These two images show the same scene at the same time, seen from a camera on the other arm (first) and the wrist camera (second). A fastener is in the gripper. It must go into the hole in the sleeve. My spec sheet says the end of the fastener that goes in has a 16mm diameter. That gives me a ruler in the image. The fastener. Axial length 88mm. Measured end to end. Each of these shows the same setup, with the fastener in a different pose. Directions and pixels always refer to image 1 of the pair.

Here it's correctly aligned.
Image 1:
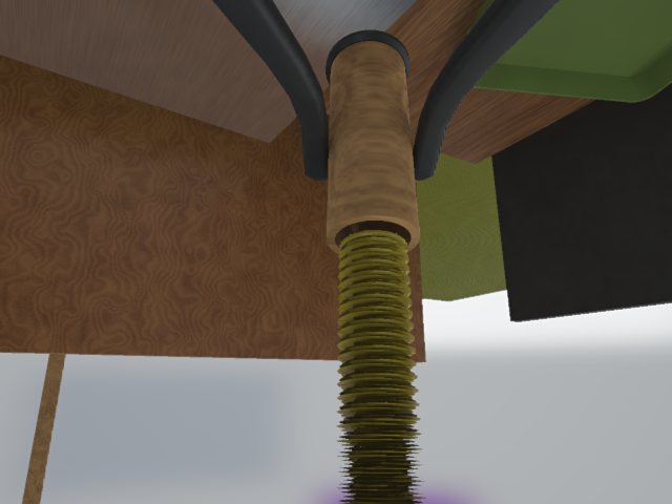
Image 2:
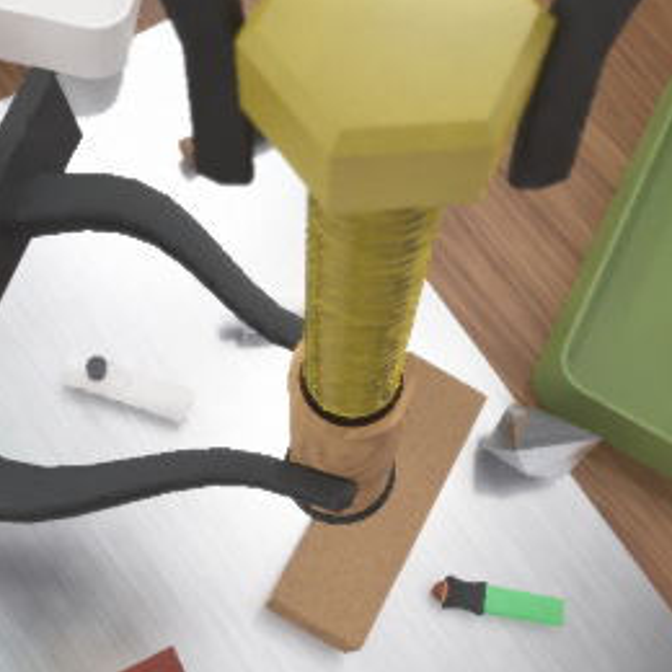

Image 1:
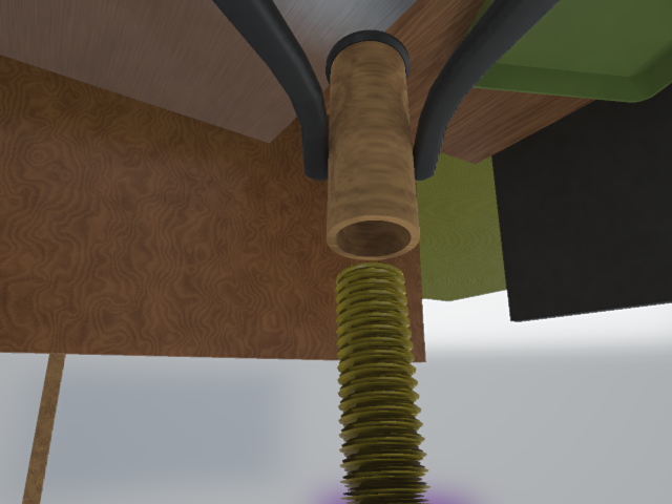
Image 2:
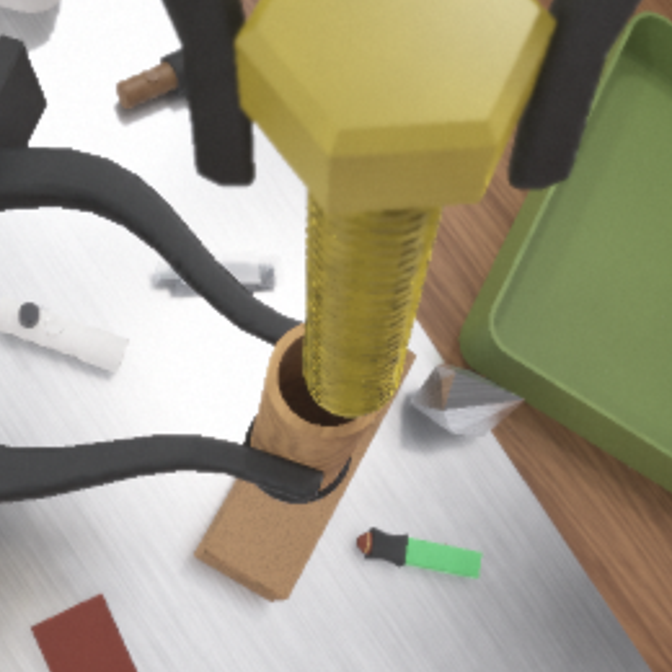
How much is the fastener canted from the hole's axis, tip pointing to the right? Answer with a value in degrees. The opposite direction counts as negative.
-2
